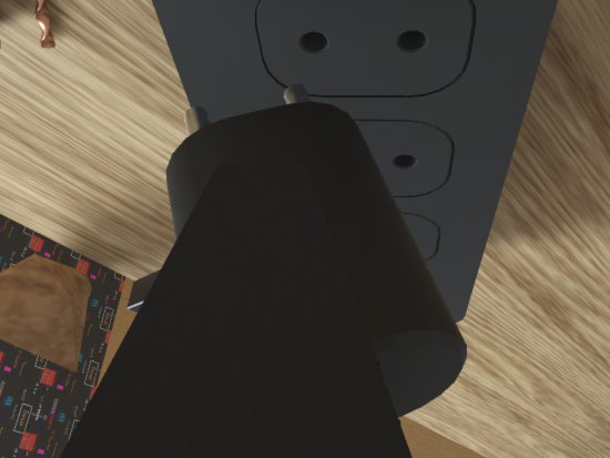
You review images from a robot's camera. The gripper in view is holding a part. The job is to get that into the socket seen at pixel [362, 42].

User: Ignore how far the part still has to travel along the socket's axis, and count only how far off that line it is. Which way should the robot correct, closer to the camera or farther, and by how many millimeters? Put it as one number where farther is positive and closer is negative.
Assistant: -3 mm
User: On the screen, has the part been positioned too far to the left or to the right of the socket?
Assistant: It has been positioned too far to the left.
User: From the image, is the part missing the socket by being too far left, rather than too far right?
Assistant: Yes
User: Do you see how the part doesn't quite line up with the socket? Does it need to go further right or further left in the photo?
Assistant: It needs to go further right.
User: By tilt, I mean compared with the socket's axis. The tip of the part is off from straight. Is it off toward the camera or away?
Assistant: away
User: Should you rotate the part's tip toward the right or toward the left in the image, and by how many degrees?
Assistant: Toward the right, 20.1°
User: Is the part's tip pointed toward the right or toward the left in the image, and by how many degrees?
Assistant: Toward the left, 20.1°
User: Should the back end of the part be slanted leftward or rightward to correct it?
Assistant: It should be slanted leftward.
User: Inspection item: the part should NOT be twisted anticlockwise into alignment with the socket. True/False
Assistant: False
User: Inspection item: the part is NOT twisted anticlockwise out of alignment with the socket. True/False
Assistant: True
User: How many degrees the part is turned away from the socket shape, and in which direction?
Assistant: 3.5° clockwise
